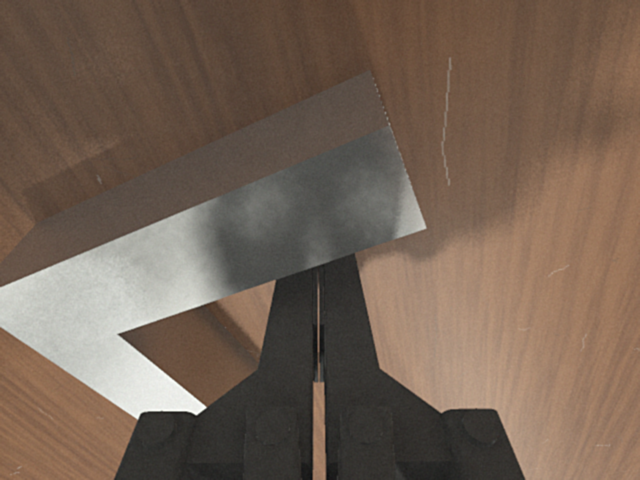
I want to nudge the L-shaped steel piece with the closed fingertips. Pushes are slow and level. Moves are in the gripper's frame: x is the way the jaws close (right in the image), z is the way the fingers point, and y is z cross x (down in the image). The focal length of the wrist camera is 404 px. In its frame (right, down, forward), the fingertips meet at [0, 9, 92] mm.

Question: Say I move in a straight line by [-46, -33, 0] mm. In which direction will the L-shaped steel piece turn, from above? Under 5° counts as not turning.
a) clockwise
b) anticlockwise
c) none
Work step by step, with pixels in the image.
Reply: The push goes from [318, 277] to [54, 145].
In the image, it goes mostly left.
The center of mass is at [189, 297]. Projected to the push's height, it's at [197, 274].
The push's line passes above the center of mass.
Pushing left, above the center of mass, turns it counterclockwise.
Answer: b
